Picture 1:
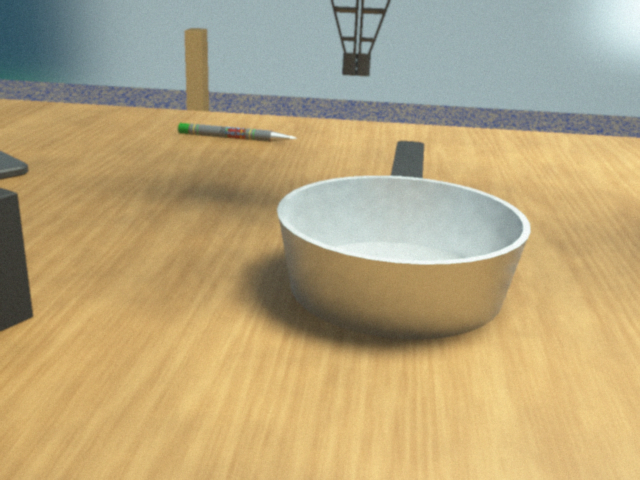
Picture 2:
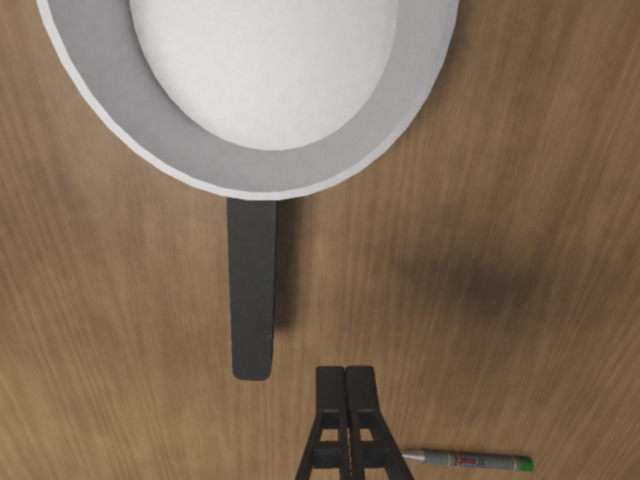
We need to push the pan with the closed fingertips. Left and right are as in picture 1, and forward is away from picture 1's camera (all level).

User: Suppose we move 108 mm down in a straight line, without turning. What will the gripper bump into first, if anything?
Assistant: The table
